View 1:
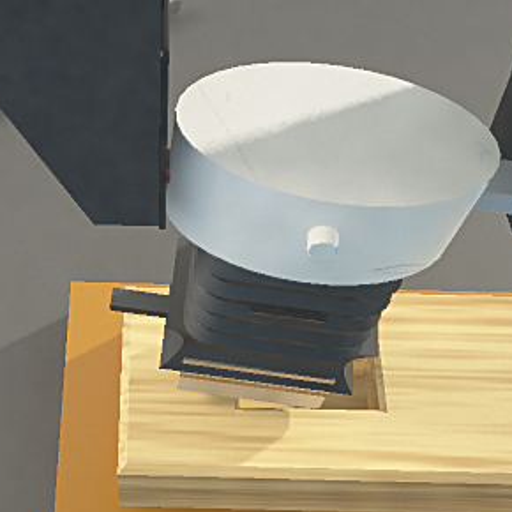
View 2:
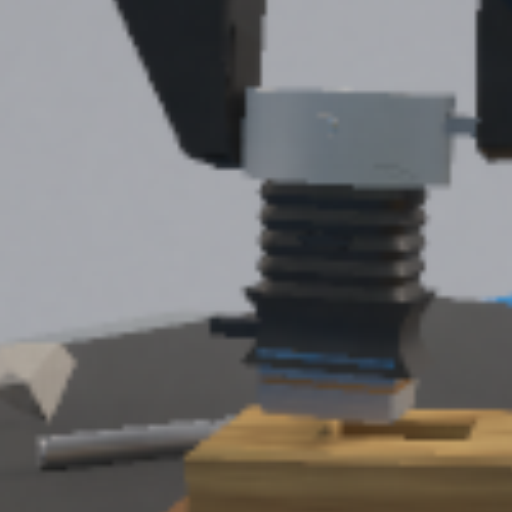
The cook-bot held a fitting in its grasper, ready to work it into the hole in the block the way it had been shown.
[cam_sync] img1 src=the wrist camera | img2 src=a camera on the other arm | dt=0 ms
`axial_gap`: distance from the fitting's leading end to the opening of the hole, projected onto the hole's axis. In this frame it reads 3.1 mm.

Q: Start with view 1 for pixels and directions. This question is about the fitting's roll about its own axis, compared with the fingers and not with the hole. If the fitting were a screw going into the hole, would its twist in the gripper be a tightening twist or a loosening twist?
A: It would be a tightening twist of 6 degrees.
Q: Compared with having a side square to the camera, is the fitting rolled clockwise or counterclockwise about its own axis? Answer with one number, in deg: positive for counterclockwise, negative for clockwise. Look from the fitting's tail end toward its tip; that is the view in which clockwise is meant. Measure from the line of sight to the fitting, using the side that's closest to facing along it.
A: 15
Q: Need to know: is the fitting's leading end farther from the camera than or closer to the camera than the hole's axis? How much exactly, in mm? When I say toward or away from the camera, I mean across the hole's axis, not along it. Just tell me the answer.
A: 4.5 mm closer
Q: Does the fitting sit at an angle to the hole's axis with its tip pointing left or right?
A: left
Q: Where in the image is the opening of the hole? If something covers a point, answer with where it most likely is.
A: (307, 367)
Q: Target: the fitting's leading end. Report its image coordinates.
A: (249, 362)
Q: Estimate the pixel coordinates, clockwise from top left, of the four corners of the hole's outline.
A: (237, 328), (372, 332), (381, 408), (240, 405)
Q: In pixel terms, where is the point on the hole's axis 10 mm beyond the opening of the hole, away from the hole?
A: (318, 340)
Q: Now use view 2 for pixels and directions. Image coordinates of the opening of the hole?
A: (398, 427)
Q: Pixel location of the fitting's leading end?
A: (338, 410)
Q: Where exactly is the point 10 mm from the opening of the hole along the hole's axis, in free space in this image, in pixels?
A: (397, 374)
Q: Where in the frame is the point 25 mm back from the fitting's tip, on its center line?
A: (341, 277)
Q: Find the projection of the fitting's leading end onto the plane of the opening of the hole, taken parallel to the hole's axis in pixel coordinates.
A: (338, 427)
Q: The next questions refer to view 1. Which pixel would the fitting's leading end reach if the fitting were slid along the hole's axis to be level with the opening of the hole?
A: (247, 370)
